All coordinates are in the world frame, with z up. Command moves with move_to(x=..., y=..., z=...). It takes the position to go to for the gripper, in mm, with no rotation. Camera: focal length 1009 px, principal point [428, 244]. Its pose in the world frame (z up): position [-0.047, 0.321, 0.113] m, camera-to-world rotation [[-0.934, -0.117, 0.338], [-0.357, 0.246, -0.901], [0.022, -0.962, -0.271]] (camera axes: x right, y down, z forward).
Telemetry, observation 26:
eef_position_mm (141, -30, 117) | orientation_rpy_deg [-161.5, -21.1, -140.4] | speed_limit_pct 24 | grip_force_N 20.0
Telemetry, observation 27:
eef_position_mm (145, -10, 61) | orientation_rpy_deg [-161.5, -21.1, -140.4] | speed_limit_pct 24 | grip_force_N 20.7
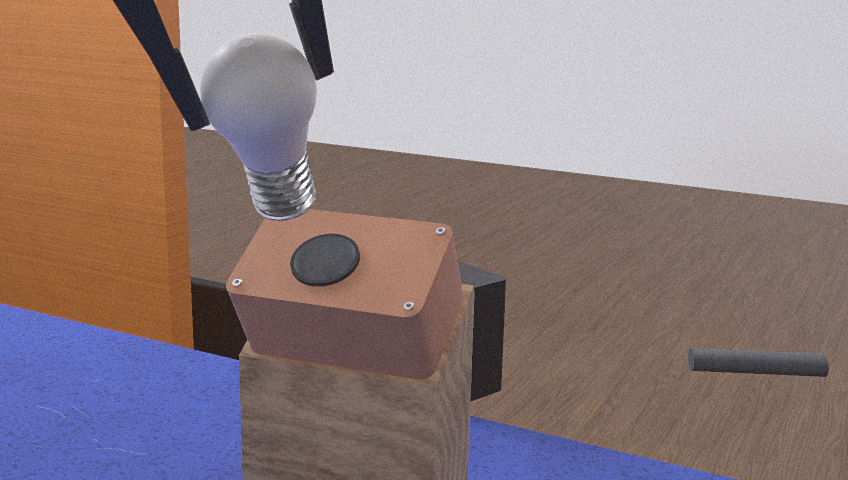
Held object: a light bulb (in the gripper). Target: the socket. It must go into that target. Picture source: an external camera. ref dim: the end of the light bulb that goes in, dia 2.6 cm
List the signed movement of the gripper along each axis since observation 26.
(4, 20, -56)
